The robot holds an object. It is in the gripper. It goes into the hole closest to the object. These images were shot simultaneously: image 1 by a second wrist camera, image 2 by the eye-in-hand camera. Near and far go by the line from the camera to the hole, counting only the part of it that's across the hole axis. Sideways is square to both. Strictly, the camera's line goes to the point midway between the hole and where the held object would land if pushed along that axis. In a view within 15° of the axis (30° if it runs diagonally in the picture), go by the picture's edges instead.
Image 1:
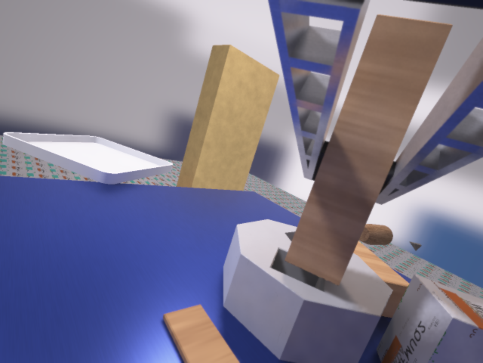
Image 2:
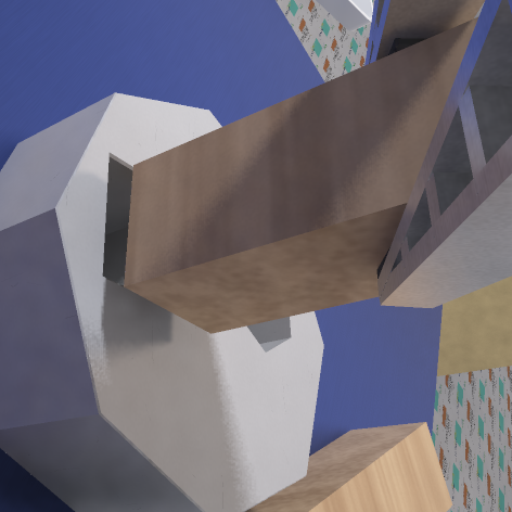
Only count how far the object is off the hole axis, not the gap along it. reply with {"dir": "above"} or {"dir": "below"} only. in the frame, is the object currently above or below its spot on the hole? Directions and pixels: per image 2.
{"dir": "below"}
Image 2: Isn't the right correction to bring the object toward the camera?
No
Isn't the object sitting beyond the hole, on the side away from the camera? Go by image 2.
No
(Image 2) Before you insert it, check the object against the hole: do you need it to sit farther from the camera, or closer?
Farther
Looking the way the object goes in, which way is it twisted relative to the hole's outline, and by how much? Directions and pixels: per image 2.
Clockwise, 3°
